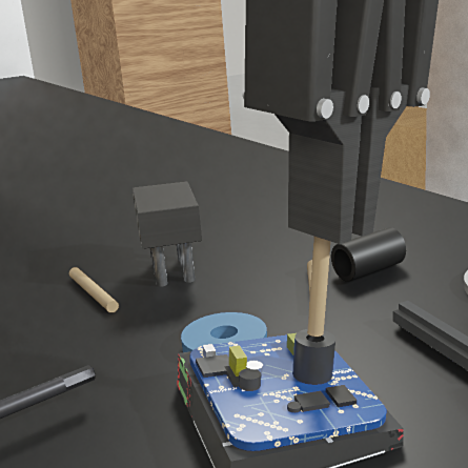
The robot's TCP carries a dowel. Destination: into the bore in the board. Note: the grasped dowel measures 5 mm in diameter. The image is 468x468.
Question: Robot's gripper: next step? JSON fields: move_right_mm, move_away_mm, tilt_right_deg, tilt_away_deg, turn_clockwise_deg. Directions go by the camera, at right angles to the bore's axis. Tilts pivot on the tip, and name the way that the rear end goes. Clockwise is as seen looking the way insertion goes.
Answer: {"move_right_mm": 0.1, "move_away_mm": 0.0, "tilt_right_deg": 0, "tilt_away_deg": 0, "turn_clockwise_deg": 0}

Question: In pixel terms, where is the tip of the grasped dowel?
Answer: [315, 332]

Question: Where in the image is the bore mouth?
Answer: [315, 337]

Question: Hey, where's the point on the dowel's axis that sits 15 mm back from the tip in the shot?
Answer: [318, 287]

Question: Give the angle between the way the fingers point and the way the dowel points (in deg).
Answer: 0

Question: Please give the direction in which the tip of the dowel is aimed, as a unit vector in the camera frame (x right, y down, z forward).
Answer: [-0.07, 0.94, 0.33]

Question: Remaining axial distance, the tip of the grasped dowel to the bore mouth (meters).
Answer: 0.002 m

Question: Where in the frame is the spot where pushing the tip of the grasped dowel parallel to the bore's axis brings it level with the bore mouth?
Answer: [315, 337]

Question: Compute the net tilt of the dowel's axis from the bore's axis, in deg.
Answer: 0
